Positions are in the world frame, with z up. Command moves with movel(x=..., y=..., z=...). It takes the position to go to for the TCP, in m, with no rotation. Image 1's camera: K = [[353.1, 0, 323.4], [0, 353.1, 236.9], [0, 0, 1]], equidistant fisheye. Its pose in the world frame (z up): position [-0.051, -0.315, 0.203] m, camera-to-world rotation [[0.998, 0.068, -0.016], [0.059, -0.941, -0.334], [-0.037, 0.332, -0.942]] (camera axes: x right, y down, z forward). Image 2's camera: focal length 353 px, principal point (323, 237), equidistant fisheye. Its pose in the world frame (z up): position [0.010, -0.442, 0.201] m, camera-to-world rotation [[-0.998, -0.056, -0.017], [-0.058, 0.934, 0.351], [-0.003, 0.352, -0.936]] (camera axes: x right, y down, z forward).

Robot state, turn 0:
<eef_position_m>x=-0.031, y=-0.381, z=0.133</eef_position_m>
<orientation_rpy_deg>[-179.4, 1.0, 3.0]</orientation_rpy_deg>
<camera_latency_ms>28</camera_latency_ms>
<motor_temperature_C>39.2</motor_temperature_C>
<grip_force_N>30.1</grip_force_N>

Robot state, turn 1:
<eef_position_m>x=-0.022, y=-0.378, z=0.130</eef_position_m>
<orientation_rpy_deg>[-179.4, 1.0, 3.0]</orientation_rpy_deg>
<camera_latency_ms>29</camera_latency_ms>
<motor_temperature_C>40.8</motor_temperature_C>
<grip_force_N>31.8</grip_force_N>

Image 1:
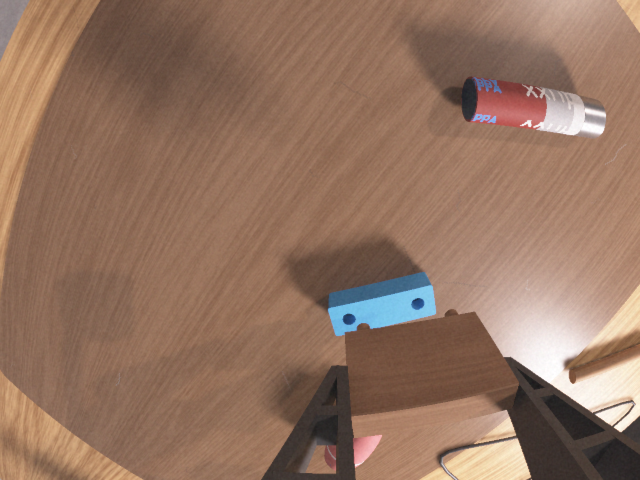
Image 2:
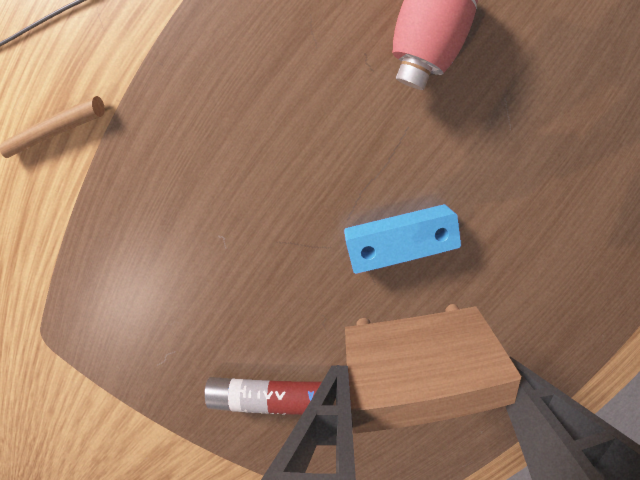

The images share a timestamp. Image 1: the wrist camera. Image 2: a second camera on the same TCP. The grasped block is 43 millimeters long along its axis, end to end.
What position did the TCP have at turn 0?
x=-0.031, y=-0.381, z=0.133

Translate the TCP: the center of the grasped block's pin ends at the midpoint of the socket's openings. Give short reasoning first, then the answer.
Now at x=-0.022, y=-0.378, z=0.130
Move by x=-0.003, y=-0.015, z=-0.030
x: -0.022 - 0.003 = -0.025
y: -0.378 - 0.015 = -0.393
z: 0.130 - 0.030 = 0.100
=> movel(x=-0.025, y=-0.393, z=0.100)
